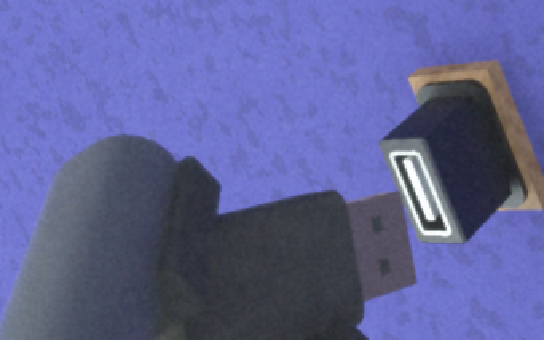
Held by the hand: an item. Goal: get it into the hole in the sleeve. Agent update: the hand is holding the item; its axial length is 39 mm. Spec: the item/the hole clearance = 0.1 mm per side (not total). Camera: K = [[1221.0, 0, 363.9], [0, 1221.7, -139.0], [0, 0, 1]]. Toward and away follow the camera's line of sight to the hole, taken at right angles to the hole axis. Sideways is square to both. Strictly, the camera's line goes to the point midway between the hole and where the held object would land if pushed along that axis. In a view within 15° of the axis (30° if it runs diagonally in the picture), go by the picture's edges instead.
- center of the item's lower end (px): x=397, y=237
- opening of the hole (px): x=420, y=193
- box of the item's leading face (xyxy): [377, 190, 419, 285]
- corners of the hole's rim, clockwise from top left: x=392, y=155, x=417, y=154, x=448, y=231, x=423, y=231
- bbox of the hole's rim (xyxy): [392, 154, 448, 231]
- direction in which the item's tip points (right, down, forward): [0.69, 0.02, 0.72]
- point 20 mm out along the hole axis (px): x=333, y=276
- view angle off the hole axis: 50°
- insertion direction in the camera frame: [0.60, -0.34, 0.73]
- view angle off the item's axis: 44°
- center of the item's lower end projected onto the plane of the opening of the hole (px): x=443, y=193
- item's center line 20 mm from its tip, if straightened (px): x=302, y=331
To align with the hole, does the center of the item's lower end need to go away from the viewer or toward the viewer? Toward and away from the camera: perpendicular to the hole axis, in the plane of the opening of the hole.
away
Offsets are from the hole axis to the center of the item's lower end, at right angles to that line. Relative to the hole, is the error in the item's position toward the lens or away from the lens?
Toward the lens
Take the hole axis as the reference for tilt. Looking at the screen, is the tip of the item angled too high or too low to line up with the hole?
Too low
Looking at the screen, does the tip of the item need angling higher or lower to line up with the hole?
Higher
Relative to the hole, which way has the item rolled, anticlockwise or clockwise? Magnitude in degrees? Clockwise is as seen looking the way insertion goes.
5° anticlockwise
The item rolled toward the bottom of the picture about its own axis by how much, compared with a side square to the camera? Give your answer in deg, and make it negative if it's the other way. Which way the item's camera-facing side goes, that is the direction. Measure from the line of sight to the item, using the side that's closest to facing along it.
8
